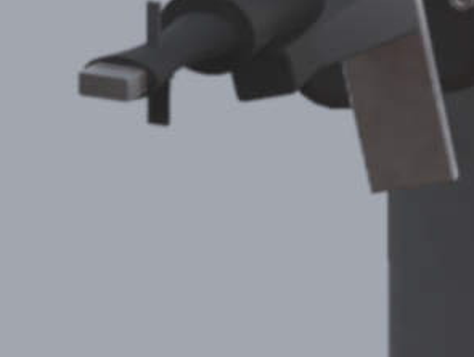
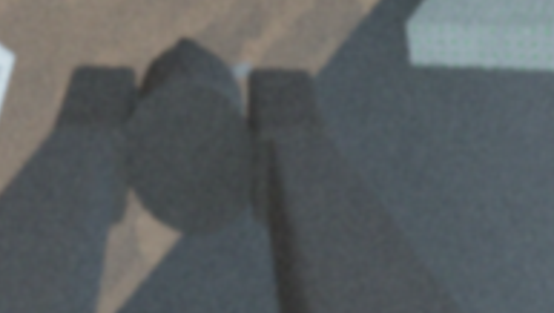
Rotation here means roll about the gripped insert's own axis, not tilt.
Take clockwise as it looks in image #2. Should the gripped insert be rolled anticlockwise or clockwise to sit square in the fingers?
clockwise

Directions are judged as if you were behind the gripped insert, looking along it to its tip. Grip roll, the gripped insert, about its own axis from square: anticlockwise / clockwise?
anticlockwise

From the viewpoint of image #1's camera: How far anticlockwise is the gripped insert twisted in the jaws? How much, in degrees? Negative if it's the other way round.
-16

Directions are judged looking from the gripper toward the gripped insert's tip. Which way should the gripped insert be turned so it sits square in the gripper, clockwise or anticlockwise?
clockwise
